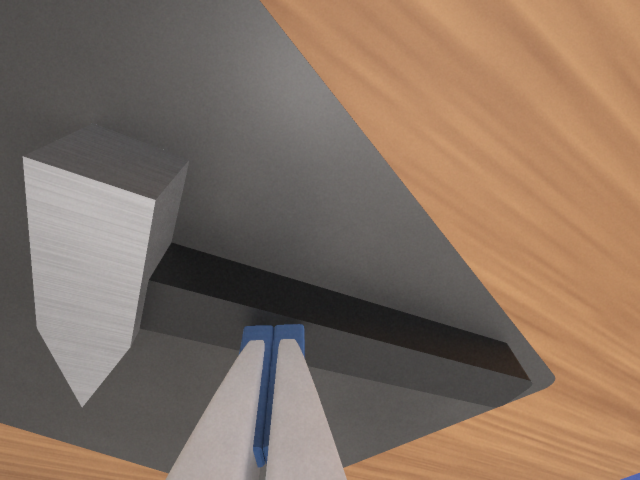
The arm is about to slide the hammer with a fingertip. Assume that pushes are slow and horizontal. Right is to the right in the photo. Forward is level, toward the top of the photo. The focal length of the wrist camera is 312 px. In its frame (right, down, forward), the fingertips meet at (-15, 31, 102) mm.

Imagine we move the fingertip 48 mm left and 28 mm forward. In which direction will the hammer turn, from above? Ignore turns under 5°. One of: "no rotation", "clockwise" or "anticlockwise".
anticlockwise
